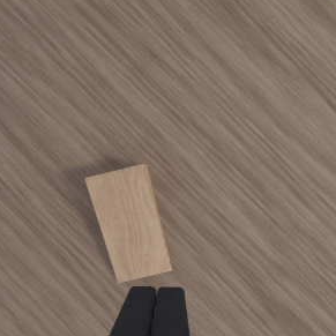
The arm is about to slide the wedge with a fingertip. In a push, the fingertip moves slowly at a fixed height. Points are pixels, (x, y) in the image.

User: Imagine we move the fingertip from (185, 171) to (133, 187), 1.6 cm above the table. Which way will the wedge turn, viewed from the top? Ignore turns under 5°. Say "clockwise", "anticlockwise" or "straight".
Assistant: anticlockwise
